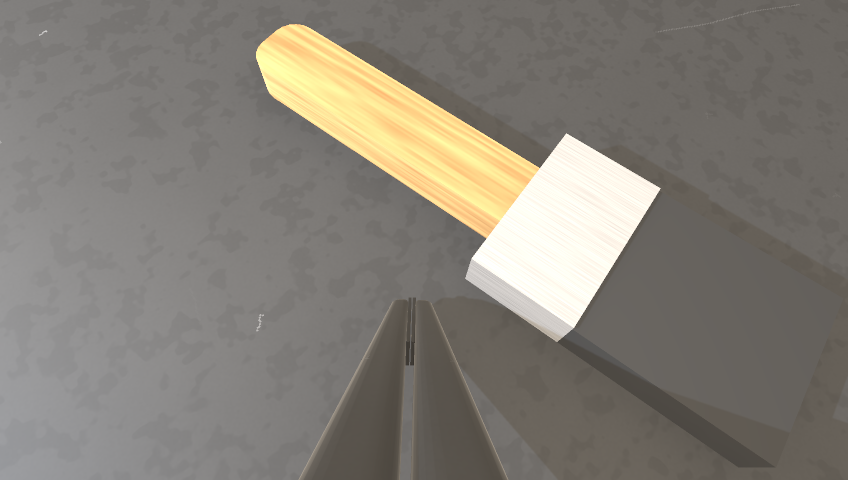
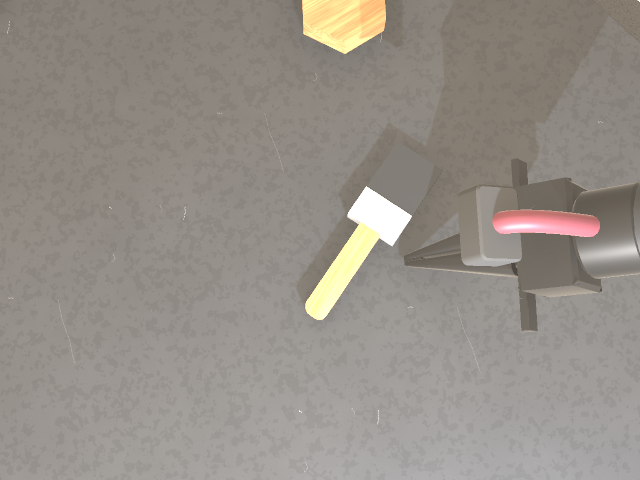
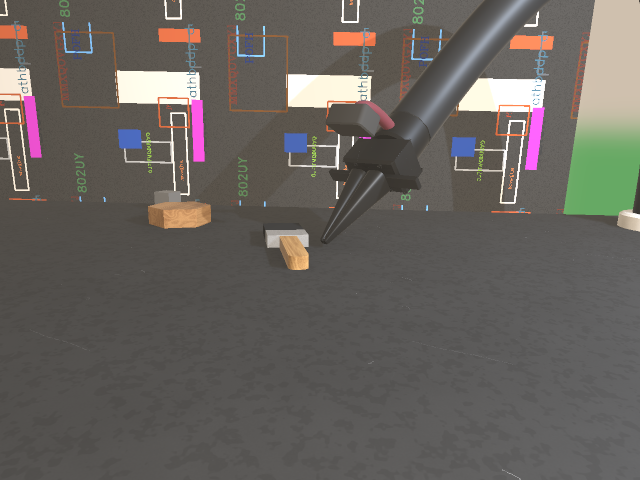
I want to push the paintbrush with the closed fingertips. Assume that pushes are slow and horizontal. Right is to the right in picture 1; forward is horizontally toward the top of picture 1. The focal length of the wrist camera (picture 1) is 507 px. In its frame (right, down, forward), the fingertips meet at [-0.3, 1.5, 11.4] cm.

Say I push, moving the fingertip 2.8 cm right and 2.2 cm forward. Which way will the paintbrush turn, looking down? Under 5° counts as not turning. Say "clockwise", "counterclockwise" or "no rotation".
no rotation
